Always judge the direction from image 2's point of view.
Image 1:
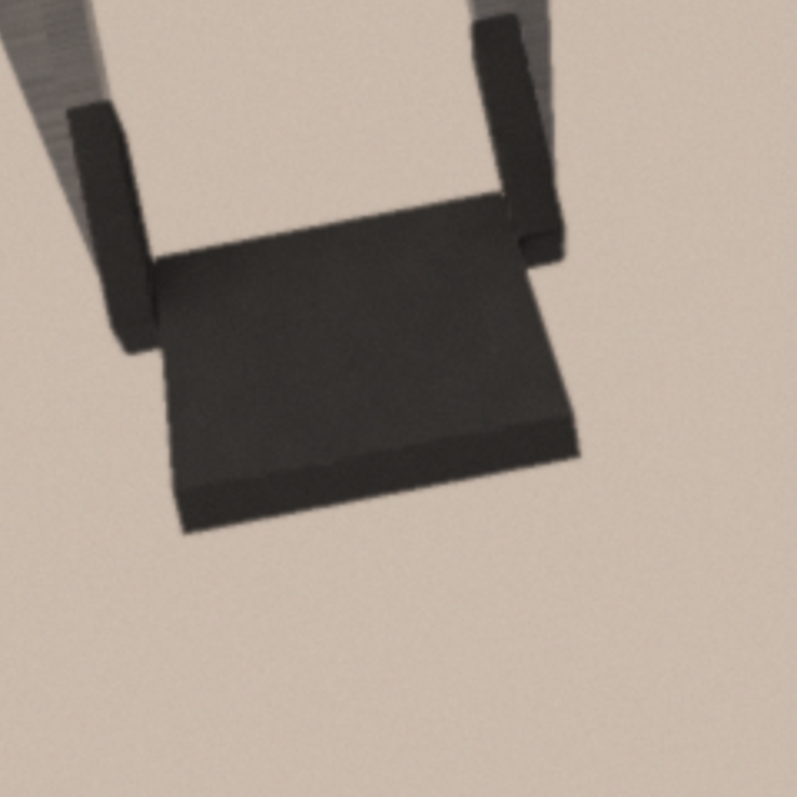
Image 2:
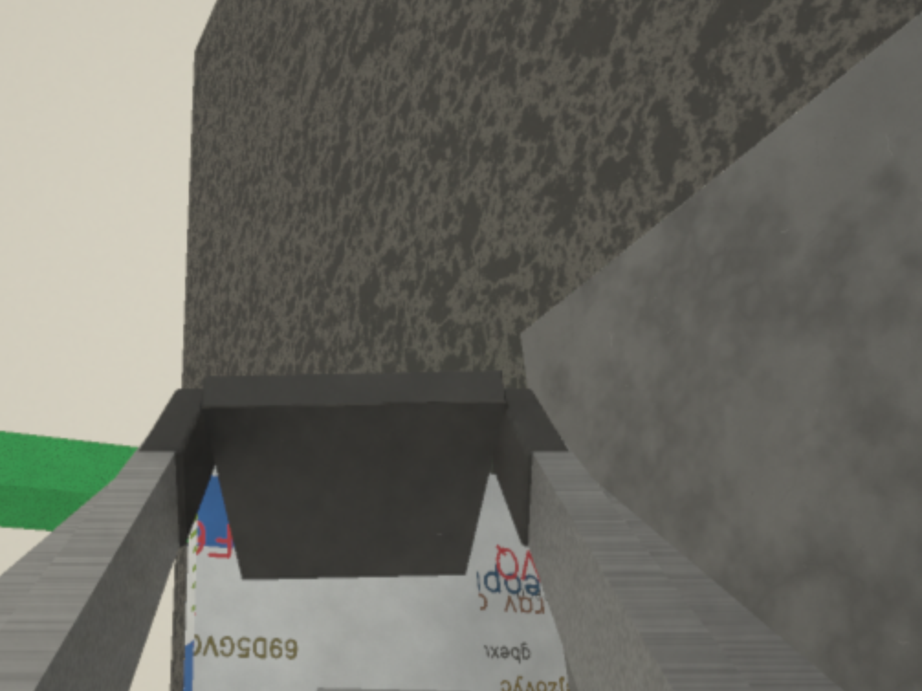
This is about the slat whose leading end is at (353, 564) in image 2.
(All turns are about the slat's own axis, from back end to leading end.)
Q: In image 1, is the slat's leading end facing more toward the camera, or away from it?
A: Toward
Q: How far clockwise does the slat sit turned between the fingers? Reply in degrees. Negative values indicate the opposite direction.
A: -1
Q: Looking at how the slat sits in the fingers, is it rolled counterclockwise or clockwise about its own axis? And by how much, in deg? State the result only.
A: Counterclockwise, 1°
